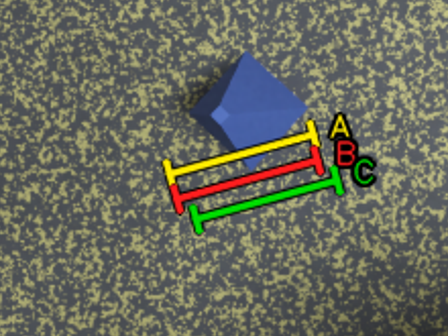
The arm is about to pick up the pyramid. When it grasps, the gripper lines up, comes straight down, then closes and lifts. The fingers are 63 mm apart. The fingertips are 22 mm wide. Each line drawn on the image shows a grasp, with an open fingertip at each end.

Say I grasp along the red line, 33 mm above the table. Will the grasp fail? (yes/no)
yes
